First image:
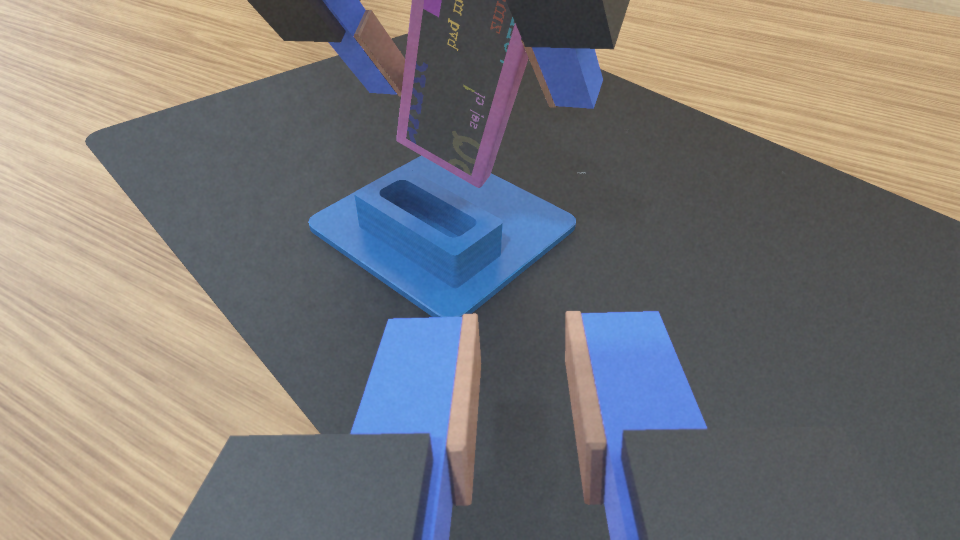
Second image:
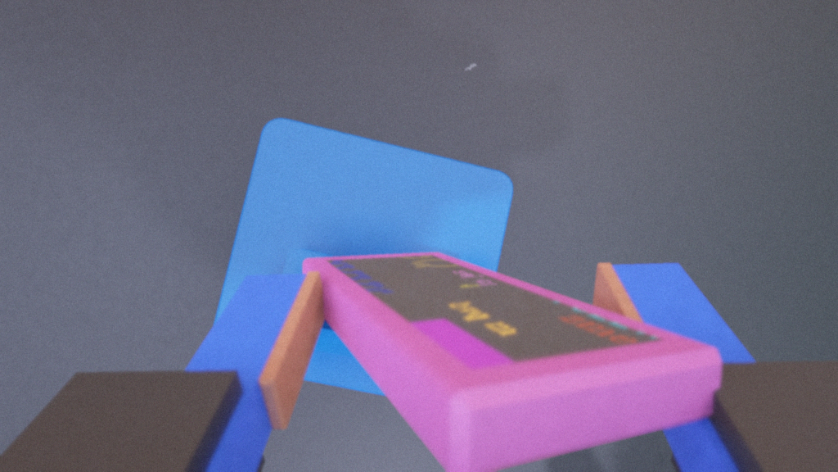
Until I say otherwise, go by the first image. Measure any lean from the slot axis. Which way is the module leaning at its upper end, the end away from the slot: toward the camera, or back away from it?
Toward the camera
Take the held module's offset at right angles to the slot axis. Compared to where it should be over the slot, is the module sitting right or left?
right
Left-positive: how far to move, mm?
6.1 mm
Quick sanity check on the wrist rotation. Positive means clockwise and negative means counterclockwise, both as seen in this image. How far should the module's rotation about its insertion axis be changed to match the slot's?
14°
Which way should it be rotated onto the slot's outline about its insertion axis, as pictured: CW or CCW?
CW
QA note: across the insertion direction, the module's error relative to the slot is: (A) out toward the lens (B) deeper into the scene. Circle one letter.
B
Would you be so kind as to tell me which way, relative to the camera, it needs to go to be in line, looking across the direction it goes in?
Toward the camera
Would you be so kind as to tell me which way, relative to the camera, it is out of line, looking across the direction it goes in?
Away from the camera
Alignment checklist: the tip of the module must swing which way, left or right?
right
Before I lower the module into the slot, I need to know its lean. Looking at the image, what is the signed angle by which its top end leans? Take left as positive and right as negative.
-9°
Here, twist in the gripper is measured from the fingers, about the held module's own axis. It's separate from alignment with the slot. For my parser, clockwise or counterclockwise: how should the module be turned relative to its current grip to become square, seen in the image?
counterclockwise
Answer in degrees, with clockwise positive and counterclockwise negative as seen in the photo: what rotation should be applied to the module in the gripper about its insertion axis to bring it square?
-4°
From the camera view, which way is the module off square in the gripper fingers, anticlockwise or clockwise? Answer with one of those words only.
clockwise
